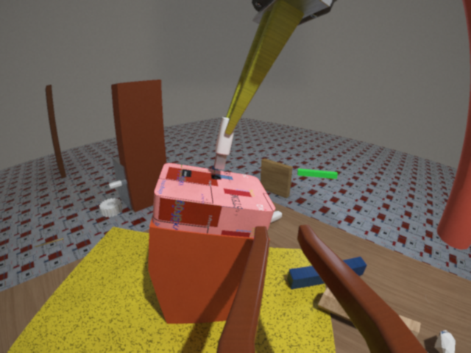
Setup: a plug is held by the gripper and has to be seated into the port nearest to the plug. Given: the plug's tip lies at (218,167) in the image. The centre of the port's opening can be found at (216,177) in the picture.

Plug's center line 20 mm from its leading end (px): (224,142)
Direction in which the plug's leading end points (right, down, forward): [-0.21, 0.93, 0.29]
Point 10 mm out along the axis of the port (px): (218,165)
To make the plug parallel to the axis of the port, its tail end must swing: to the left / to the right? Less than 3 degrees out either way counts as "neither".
neither
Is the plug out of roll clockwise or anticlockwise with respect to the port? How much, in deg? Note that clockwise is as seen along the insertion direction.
Can't tell exactly from this view: probably between 22 degrees clockwise and 22 degrees anticlockwise. I'd look again from closer, or from another side.
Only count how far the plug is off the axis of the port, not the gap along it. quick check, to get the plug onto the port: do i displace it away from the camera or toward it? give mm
toward the camera, 3.2 mm
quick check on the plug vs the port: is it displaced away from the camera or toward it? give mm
away from the camera, 3.2 mm
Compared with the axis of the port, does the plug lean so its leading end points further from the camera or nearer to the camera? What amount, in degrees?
4 degrees nearer
